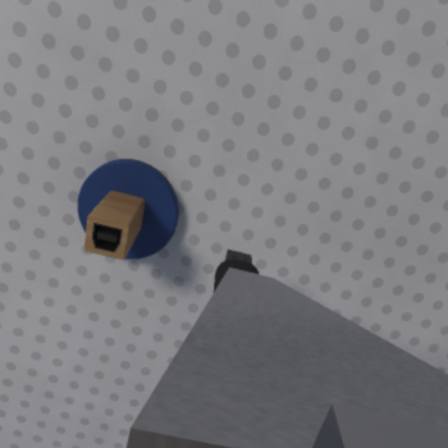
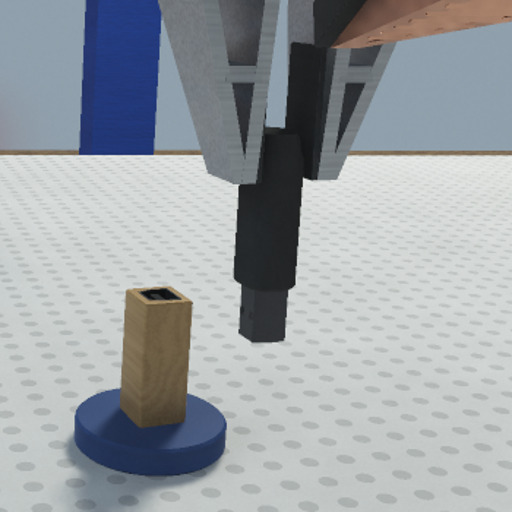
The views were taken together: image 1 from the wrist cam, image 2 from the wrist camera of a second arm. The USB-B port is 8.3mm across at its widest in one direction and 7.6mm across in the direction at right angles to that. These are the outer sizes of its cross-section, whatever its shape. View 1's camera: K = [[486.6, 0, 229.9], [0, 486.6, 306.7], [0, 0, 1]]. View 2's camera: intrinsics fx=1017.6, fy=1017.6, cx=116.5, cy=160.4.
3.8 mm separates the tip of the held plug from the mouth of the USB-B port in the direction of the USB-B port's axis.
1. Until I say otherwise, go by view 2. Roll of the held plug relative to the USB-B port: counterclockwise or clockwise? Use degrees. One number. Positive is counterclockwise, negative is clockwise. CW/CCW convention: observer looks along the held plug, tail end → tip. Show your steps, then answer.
Across its tip, its midline runs from (244, 338) to (274, 335)
Matched to the USB-B port, that would run from (244, 338) to (274, 335)
So it's rolled about 0°
=> 0
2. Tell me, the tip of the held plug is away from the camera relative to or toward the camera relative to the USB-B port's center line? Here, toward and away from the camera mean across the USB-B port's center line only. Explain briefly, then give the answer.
View 2: tip at (259, 336), USB-B port at (158, 294)
View 1: tip at (236, 261), USB-B port at (106, 238)
Let g be the gap along the axis, d the offset away from view 2's camera, and s the offset to the right in view 2
s ≈ 23.7 mm
In view 2 it looks -7.5 mm out along the axis: 0.95 g + 0.3 d - 0.01 s = -7.5
In view 1 it looks 37.7 mm across the axis (right is positive): -1.0 d + 0.08 s = 37.7
Solving: g = 3.7 mm, d = -35.8 mm
=> Toward
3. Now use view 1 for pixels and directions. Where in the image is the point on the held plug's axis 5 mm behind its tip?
(236, 267)
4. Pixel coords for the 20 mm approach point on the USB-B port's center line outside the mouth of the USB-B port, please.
(90, 261)
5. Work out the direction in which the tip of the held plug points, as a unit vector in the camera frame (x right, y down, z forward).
[0.00, -0.47, 0.88]
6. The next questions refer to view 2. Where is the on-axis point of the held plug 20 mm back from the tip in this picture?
(266, 246)
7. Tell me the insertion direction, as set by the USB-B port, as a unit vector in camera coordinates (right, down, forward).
[-0.05, 0.98, 0.18]
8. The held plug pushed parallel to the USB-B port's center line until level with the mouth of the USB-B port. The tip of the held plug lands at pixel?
(258, 353)
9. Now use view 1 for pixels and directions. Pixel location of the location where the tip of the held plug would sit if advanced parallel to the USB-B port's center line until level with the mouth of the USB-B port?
(236, 257)
